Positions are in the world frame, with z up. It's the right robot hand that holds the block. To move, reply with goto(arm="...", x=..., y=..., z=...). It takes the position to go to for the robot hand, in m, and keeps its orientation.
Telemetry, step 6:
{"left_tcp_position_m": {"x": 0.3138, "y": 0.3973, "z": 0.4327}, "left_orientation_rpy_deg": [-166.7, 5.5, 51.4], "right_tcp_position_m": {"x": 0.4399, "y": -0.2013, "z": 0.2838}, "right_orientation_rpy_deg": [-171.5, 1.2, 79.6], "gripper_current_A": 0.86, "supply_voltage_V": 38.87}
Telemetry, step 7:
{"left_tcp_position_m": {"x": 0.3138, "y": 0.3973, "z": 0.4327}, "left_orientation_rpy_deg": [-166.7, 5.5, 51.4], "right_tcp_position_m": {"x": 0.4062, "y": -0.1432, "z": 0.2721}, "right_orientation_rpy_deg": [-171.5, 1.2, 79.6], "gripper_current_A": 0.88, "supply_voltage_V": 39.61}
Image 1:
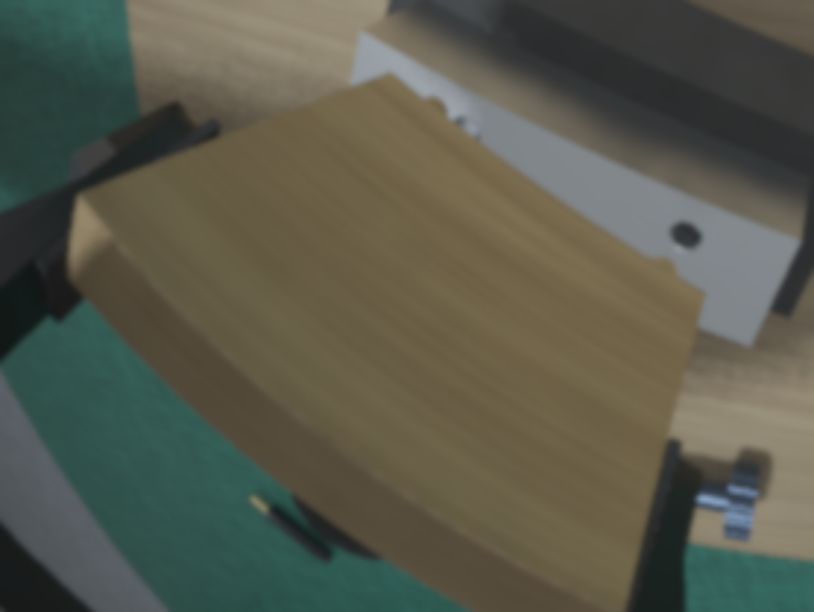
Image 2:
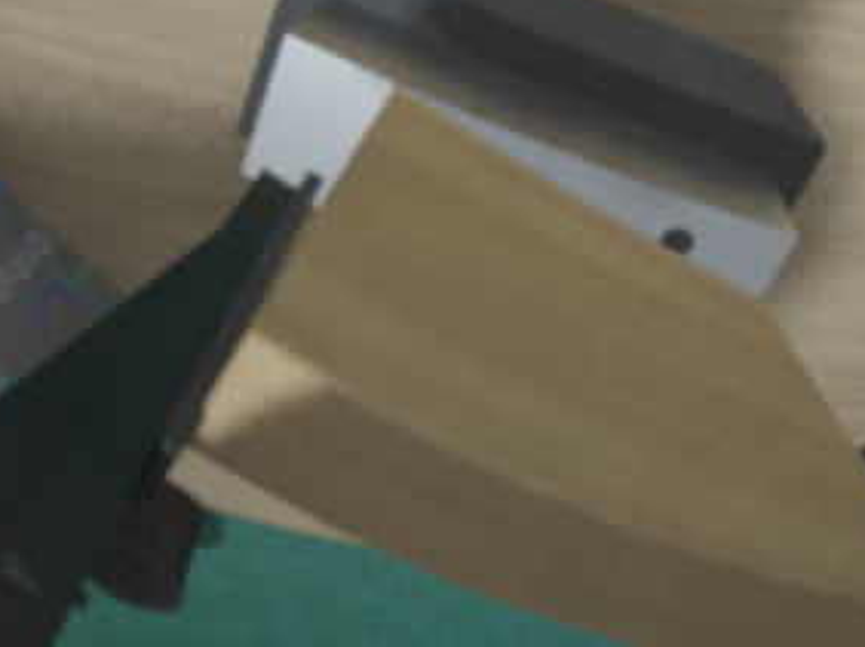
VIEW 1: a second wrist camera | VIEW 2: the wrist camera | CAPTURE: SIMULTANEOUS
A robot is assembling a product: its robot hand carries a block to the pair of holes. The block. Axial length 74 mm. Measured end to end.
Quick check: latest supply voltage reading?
39.61 V

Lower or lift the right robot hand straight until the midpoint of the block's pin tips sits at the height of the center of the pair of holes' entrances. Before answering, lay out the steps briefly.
Now at {"x": 0.4062, "y": -0.1432, "z": 0.2721}
Move by {"x": 0.0000, "y": 0.0000, "z": -0.0147}
x: 0.4062 + 0.0000 = 0.4062
y: -0.1432 + 0.0000 = -0.1432
z: 0.2721 - 0.0147 = 0.2574
So: goto(arm="right", x=0.4062, y=-0.1432, z=0.2574)

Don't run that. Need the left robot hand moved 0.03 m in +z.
goto(arm="left", x=0.3138, y=0.3973, z=0.4627)
